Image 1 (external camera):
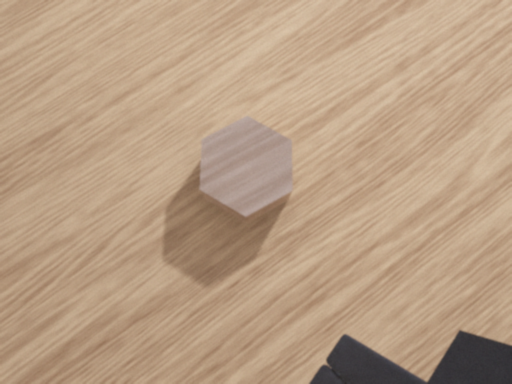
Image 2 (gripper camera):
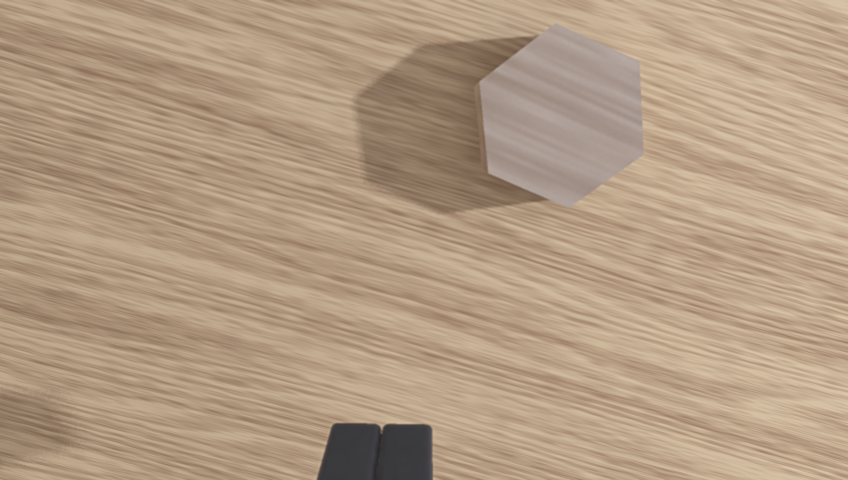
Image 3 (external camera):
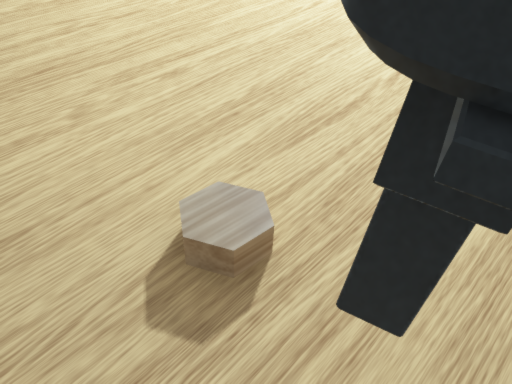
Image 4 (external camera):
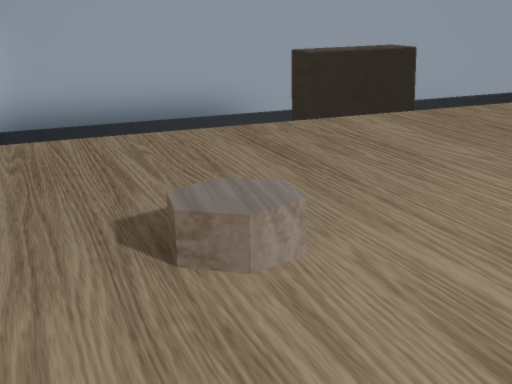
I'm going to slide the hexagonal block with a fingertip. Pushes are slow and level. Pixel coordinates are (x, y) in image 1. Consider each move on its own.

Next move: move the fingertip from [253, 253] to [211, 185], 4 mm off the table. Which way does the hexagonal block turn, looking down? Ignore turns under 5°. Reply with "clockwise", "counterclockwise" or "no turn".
clockwise

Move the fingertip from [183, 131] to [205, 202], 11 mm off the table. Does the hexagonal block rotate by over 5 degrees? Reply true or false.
true

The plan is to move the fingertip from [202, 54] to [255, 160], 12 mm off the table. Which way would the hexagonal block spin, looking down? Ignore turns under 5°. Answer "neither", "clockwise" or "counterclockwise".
clockwise

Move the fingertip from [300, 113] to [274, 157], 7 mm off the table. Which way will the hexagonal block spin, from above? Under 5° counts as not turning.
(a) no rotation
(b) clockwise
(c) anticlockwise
b

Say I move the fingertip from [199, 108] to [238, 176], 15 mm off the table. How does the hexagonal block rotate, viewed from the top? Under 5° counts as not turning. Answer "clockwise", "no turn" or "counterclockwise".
counterclockwise

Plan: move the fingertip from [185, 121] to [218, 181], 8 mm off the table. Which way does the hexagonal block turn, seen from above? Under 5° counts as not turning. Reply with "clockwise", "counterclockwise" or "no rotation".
counterclockwise
